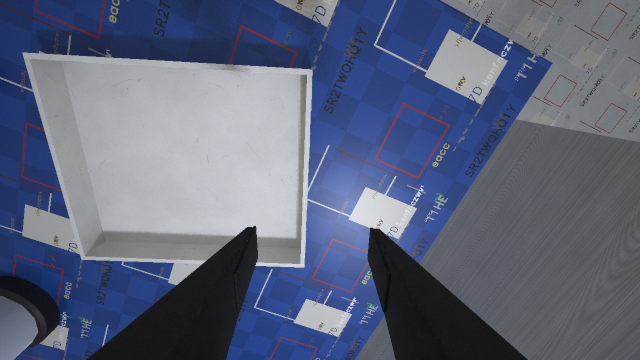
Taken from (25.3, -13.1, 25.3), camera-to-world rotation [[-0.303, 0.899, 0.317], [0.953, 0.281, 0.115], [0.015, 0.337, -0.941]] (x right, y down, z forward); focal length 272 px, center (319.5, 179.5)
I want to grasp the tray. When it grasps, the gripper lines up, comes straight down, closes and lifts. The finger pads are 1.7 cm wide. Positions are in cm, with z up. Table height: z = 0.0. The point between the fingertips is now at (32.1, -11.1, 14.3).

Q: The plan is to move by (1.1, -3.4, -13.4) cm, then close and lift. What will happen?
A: A finger hits the tray on the way in.

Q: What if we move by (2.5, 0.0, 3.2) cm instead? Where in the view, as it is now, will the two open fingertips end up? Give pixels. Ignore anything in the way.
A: (225, 343) and (360, 343)

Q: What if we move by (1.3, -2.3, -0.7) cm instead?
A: (208, 243) and (313, 244)

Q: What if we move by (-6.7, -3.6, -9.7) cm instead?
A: (256, 74) and (329, 76)

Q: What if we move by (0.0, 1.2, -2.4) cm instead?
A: (286, 223) and (380, 224)
